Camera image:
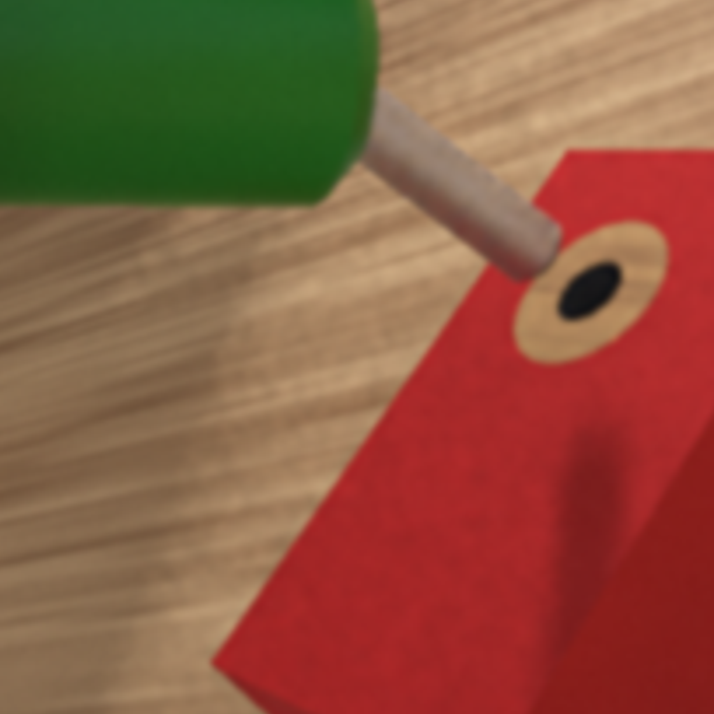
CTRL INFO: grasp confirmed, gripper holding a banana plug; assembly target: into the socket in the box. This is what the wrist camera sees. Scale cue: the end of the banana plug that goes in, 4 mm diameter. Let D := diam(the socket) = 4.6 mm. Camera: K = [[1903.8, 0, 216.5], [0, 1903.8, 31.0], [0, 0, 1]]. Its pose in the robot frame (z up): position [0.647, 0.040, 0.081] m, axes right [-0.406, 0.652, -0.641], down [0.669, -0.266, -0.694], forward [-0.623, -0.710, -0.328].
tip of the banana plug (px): (543, 258)
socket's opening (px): (590, 291)
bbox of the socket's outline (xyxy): [556, 260, 623, 322]
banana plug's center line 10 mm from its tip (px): (408, 155)
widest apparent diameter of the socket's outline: 80 px
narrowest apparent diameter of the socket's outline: 43 px
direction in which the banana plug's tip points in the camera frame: [0.77, 0.59, 0.24]
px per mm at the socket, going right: 17.5
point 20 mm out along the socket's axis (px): (375, 50)
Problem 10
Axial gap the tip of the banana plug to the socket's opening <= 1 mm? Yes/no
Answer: no
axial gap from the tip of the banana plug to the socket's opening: 5 mm
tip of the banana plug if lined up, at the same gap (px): (540, 235)
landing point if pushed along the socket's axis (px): (593, 314)
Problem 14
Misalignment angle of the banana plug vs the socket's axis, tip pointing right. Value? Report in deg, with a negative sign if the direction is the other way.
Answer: 10
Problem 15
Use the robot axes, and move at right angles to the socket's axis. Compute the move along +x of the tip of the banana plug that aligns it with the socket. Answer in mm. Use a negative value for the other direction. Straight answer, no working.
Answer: -2
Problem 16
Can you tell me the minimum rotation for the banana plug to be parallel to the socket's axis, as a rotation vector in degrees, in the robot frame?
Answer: [-10, -4, 0]
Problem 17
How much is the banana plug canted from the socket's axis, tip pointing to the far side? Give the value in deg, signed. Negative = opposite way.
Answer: -5
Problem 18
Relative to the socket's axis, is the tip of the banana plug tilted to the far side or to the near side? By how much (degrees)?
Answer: near side, 5°
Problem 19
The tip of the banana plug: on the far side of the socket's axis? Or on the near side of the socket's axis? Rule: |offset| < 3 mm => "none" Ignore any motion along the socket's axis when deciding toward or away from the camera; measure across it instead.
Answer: none
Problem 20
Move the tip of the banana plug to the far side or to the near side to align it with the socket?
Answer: far side
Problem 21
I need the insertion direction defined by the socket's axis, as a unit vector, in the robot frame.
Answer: [0.00, 0.00, -1.00]
